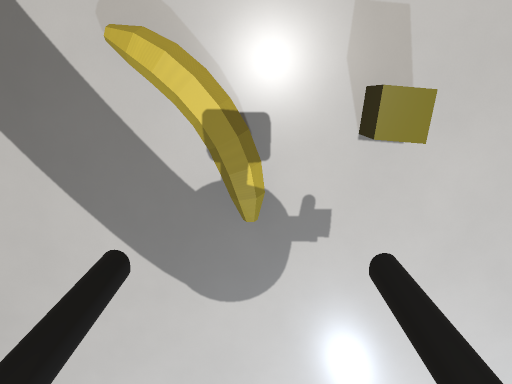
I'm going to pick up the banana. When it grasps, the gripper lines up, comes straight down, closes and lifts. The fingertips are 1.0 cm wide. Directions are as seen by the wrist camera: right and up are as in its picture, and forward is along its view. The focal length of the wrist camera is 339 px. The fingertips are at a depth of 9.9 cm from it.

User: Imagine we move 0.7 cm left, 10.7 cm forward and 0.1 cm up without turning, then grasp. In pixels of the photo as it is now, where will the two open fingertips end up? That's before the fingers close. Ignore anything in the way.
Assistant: (184, 225) and (298, 226)

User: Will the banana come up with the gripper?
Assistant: No

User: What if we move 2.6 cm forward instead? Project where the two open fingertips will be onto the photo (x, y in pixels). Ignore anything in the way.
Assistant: (157, 248) and (344, 250)

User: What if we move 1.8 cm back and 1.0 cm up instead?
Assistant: (103, 235) and (392, 239)

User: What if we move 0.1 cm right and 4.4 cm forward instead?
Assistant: (172, 241) and (335, 243)

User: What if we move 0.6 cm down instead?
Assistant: (132, 282) and (367, 284)

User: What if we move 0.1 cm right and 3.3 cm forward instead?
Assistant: (164, 245) and (341, 247)

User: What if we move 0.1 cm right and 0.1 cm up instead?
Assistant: (135, 259) and (370, 262)

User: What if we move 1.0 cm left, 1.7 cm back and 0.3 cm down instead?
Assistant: (62, 289) and (347, 293)
